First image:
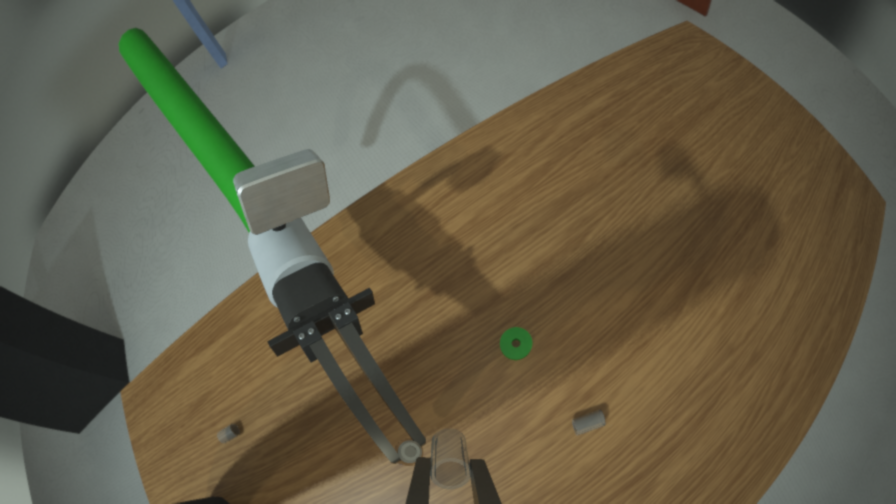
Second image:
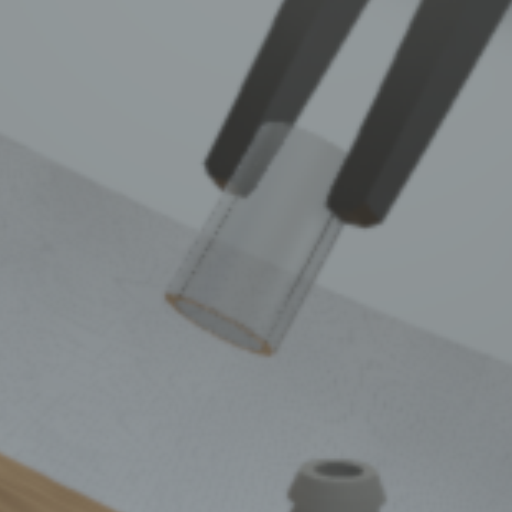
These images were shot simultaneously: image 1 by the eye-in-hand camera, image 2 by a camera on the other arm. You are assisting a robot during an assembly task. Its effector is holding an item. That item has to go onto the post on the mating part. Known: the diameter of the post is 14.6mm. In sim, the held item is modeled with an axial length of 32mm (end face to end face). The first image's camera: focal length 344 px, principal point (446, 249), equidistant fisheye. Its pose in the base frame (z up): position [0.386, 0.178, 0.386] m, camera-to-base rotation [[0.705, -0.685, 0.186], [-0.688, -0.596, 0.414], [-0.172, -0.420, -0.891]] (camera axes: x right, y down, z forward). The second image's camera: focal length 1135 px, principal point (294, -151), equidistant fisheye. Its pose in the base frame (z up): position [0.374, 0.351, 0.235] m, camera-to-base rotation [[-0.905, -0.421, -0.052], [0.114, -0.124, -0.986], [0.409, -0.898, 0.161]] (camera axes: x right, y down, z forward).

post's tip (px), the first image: (410, 451)
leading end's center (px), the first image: (448, 442)
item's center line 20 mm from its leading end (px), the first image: (449, 461)
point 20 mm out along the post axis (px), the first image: (412, 450)
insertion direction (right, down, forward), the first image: [-0.15, 0.57, 0.80]
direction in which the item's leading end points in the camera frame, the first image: [-0.02, 0.04, 1.00]
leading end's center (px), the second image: (218, 325)
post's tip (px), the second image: (338, 470)
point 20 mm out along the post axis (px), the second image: (346, 341)
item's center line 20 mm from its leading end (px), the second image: (279, 217)
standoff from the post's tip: 20 mm
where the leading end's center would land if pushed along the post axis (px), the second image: (212, 448)
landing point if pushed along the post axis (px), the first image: (443, 444)
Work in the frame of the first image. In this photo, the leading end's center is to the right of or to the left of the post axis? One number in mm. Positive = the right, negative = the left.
+20
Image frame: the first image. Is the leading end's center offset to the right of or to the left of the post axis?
right
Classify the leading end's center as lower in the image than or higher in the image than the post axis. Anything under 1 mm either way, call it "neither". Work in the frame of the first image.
higher
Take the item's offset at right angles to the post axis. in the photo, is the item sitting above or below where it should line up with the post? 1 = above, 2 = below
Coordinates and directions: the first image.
1
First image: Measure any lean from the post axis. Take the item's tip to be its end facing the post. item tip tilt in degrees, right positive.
6.3
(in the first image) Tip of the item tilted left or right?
Right
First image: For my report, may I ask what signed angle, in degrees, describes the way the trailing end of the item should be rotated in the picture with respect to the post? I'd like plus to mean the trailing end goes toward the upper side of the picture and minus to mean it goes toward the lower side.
+33.0°
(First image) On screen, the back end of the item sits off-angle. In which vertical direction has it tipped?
Down
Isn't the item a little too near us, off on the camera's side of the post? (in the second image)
No
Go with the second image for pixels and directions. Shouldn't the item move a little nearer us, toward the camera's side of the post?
Yes
